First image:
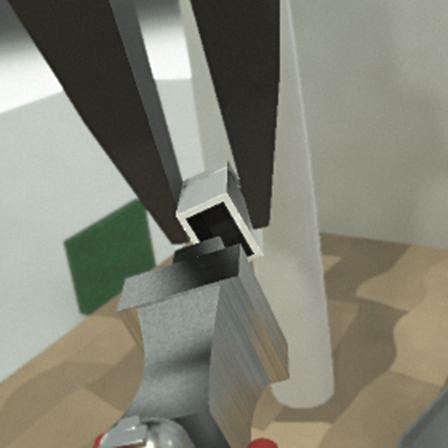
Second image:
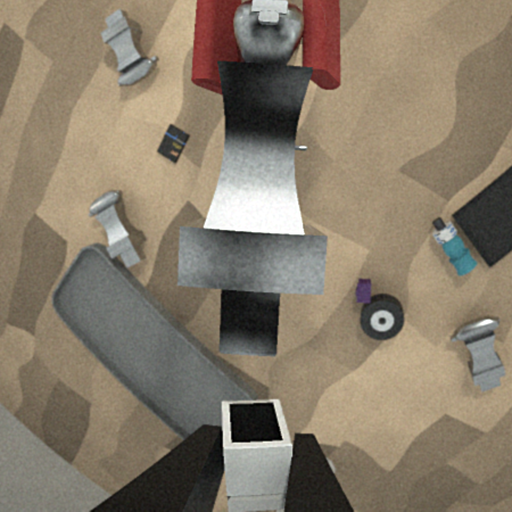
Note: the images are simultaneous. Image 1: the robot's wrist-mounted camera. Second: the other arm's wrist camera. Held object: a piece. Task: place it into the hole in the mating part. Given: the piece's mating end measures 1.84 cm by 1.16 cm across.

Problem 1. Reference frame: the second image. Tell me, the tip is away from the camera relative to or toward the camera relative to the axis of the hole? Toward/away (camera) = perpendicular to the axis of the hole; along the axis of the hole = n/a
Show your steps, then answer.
The second image: tip at (249, 341), hole at (254, 421)
The first image: tip at (212, 270), hole at (220, 236)
Let g be the gap along the axis, d the offset away from the second image's camera, and s the offset to the right in the second image
s ≈ -0.8 mm
In the second image it looks 18.1 mm out along the axis: 0.84 g + 0.55 d = 18.1
In the first image it looks -1.5 mm across the axis (right is positive): 0.45 d - 0.89 s = -1.5
Solving: g = 24.8 mm, d = -4.9 mm
Answer: toward
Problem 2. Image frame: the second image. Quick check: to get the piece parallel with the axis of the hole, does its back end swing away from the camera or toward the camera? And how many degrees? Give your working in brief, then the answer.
Tip at (249, 341)
50 mm back along its center line: (262, 114)
If it were straight, that would be at (250, 112)
The difference has a component of 1.5 px away from the camera
At about 0.66 px/mm, that's 1.5 / 0.66 = 2.3 mm
Its back end leans asin(2.3 / 50) = 3° that way, so its tip points toward the camera
Answer: toward, 3 degrees
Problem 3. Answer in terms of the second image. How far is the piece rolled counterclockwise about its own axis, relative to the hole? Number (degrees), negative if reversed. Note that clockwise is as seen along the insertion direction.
-5
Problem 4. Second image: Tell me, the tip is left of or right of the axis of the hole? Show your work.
Tip at (249, 341), hole at (254, 421)
Gap along the axis ≈ 24.8 mm
Pushed straight in, it lands at (251, 431)
Its miss has a component of 3.2 px left
Scale that way ≈ 4.09 px/mm
Offset = 3.2 / 4.09 = 0.8 mm
Answer: left
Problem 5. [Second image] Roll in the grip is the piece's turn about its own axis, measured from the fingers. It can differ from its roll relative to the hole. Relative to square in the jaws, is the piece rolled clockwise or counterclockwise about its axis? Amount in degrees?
counterclockwise, 22 degrees
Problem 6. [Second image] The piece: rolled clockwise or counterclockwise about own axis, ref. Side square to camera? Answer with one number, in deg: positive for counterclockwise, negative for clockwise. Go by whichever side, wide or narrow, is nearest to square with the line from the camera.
-1
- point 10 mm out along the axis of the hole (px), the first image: (219, 255)
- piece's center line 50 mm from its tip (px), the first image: (194, 441)
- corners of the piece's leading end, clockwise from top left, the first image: (176, 249), (219, 236), (246, 292), (205, 303)
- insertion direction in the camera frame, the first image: [0.06, -0.42, 0.90]
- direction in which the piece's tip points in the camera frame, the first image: [0.09, -0.48, 0.87]
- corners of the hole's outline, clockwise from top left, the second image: (229, 403), (273, 402), (283, 440), (231, 442)
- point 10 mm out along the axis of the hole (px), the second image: (253, 387)
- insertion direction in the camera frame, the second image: [-0.01, 1.00, -0.01]
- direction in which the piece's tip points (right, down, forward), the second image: [-0.06, 1.00, -0.06]
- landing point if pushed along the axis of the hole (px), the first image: (215, 221)
